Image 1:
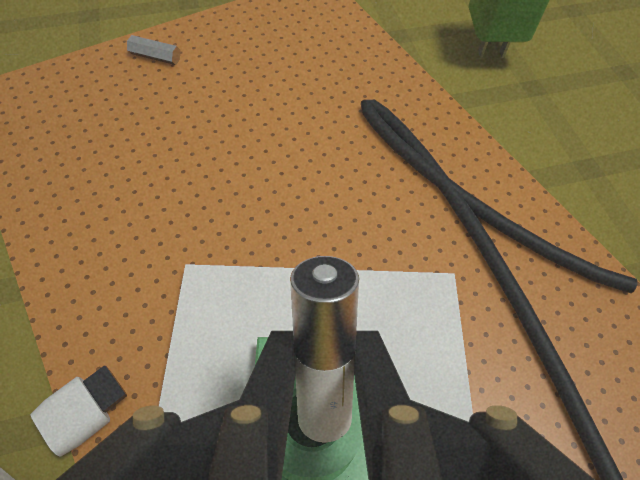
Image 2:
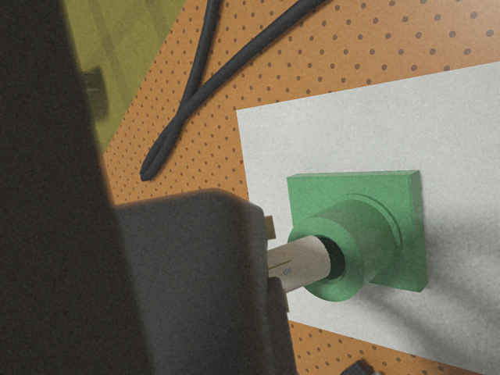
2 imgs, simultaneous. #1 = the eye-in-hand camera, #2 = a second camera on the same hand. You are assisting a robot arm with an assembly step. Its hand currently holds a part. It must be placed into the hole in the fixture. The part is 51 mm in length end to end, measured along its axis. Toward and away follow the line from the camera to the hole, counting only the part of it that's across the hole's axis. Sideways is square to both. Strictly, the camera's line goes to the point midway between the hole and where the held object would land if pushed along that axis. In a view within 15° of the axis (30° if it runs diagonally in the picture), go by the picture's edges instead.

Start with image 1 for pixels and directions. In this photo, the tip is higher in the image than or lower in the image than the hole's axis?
lower
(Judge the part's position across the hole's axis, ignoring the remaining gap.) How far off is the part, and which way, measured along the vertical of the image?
1.4 mm toward the bottom
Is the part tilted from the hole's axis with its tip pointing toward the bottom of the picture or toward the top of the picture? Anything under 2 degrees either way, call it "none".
down
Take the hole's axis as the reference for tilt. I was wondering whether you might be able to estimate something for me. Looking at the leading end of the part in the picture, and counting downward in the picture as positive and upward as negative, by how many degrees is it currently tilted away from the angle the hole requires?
+22°
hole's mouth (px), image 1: (312, 416)
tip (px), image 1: (324, 418)
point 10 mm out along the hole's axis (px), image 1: (312, 408)
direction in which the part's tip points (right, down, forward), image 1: [0.00, 0.80, 0.59]
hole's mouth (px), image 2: (322, 259)
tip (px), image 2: (317, 255)
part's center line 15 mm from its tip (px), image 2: (278, 270)
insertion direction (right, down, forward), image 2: [0.65, -0.21, 0.73]
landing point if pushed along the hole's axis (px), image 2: (325, 250)
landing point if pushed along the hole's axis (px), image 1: (324, 421)
